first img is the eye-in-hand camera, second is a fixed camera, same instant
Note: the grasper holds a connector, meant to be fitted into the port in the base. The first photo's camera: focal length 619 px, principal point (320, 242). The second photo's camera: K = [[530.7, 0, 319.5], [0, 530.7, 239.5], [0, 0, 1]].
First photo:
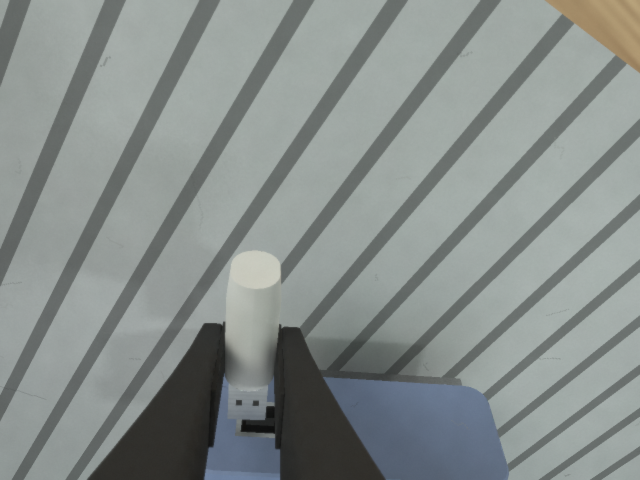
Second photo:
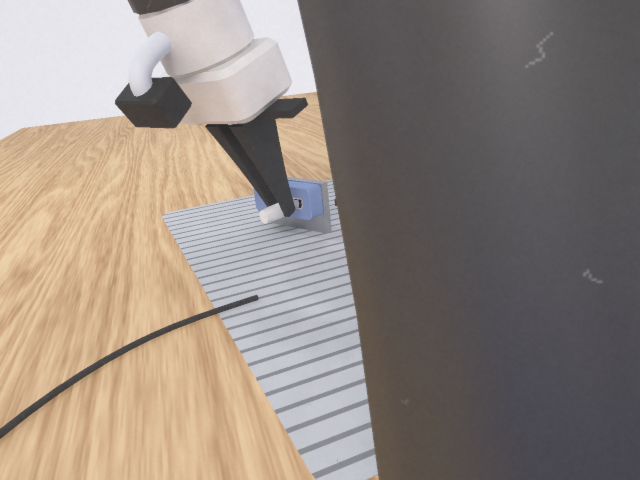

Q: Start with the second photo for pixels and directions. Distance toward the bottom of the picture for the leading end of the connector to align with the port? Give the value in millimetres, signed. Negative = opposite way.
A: 0.5
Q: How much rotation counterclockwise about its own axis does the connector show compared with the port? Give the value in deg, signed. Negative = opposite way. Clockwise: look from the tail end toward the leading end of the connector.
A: 2
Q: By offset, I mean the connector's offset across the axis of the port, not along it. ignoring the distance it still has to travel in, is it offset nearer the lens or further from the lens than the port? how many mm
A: nearer the lens, 3.6 mm
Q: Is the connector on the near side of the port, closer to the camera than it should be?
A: Yes
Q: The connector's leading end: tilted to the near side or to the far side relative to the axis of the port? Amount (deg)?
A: 0°
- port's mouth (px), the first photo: (260, 419)
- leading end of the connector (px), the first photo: (247, 406)
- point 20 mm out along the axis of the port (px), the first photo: (265, 357)
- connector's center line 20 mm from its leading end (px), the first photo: (251, 341)
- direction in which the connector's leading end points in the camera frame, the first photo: [-0.11, 0.81, 0.58]
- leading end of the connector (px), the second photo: (295, 203)
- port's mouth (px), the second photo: (298, 203)
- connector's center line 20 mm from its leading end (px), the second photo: (279, 210)
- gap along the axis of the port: 6.3 mm
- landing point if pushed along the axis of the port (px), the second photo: (300, 201)
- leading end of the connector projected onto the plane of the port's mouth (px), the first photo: (246, 424)
